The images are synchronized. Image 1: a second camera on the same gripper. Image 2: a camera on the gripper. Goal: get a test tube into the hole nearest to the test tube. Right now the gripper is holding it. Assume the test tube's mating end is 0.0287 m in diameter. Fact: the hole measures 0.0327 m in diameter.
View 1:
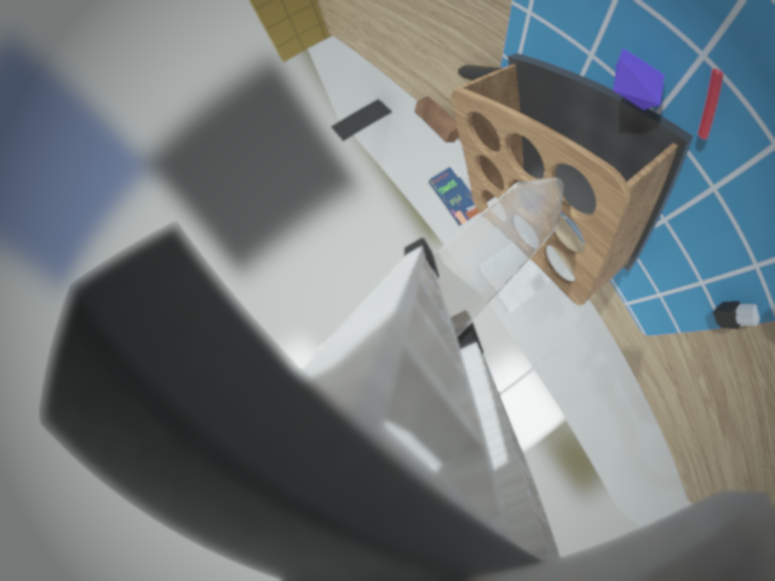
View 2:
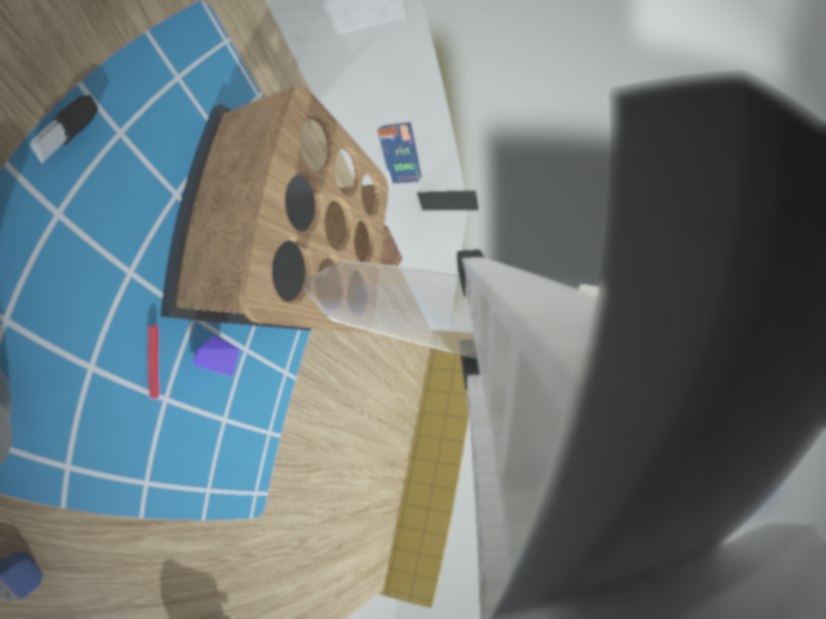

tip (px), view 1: (557, 184)
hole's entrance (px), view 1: (571, 191)
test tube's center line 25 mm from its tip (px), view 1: (534, 207)
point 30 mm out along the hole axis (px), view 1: (534, 218)
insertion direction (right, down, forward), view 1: [0.82, -0.57, -0.01]
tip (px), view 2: (308, 285)
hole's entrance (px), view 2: (293, 270)
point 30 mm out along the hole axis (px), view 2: (343, 270)
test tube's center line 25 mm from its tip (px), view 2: (342, 291)
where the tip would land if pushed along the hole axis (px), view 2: (297, 284)
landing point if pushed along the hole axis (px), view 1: (566, 178)
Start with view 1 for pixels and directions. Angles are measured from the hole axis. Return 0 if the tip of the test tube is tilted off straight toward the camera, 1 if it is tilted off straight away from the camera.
1
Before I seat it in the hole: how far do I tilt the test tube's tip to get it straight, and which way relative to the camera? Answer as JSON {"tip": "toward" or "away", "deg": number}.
{"tip": "toward", "deg": 14}
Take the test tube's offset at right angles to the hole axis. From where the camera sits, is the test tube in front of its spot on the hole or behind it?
in front
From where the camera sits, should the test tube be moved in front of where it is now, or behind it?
behind
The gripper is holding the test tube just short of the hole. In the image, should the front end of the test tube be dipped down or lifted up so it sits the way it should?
down
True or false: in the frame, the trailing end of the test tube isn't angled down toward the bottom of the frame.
False
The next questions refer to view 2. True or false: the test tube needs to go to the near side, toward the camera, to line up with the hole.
True
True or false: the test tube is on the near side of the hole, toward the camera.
False
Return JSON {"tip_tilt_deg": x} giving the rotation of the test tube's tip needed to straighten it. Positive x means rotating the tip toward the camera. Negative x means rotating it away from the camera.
{"tip_tilt_deg": 15}
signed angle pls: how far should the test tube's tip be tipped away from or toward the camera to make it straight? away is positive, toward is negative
-15°
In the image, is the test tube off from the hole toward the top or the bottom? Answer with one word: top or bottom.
bottom
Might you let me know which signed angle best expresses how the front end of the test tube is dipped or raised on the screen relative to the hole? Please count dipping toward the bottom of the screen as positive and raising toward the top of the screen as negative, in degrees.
-5°
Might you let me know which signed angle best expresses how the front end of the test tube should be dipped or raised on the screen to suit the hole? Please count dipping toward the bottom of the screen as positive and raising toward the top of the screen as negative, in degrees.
+5°
